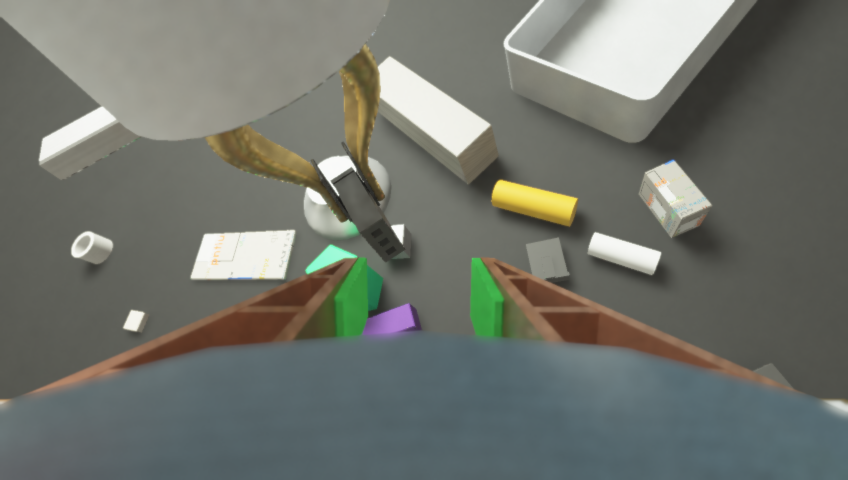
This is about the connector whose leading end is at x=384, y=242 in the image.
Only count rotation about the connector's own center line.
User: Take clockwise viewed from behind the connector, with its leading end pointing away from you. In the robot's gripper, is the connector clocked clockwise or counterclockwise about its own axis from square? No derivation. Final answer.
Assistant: clockwise
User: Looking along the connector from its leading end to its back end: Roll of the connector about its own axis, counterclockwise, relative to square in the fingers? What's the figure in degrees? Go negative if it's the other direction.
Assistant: 3.8
